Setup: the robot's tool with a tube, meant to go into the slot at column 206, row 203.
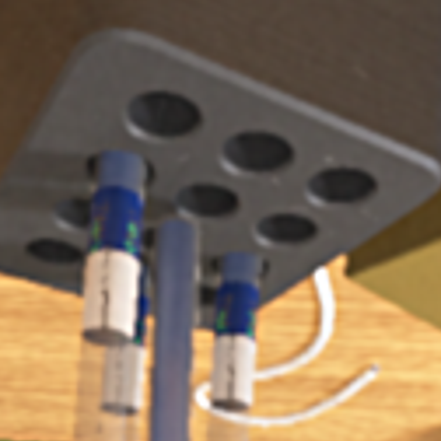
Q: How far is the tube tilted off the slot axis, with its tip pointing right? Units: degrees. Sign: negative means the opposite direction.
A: -2
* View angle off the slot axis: 60 degrees
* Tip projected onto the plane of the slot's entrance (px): [178, 211]
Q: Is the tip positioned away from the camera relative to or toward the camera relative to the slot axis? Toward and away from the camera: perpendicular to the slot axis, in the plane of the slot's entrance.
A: Away
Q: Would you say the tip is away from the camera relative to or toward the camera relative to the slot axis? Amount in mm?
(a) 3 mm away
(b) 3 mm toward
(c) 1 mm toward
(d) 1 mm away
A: a
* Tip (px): [177, 225]
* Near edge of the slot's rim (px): [208, 185]
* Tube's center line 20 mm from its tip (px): [172, 335]
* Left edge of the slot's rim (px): [175, 201]
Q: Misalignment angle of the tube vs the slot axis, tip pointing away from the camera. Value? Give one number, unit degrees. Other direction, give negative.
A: 3
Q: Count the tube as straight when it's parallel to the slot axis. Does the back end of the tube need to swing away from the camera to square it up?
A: Yes
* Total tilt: 4 degrees
